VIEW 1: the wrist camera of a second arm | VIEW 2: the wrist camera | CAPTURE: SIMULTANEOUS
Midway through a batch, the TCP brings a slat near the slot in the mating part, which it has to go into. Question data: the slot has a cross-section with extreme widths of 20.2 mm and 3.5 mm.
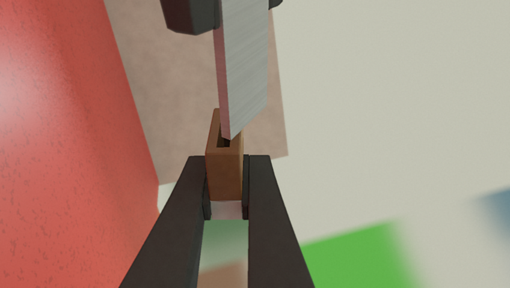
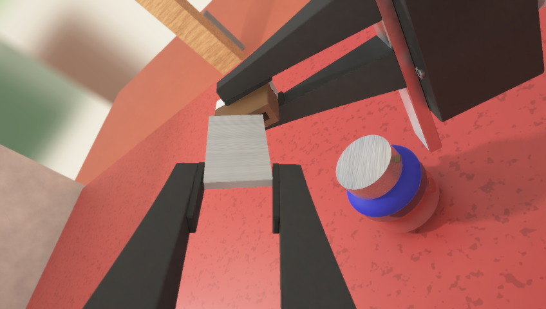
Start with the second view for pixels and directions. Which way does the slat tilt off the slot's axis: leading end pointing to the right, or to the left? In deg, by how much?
Left, 4°
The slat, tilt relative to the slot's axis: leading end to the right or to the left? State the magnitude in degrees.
Left, 4°
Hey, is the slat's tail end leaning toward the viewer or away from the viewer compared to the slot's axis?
Toward
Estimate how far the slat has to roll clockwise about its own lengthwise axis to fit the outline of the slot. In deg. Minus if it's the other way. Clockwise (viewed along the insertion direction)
-31
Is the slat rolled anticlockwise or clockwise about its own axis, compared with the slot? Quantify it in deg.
Clockwise, 31°
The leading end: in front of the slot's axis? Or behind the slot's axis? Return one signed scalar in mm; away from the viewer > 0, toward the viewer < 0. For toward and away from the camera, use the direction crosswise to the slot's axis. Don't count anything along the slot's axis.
-5
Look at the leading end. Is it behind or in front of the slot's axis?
In front
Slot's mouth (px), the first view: x=225, y=127
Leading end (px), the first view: x=245, y=120
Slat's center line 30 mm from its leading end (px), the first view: x=242, y=11
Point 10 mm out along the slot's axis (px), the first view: x=223, y=95
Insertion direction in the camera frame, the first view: [0.01, 0.84, 0.55]
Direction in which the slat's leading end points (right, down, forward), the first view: [0.01, 0.78, 0.62]
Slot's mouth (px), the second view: x=244, y=126
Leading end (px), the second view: x=236, y=118
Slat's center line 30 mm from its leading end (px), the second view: x=237, y=167
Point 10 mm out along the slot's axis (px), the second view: x=243, y=141
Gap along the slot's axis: 2 mm
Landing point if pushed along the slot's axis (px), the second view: x=236, y=115
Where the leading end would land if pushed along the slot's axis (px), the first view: x=245, y=127
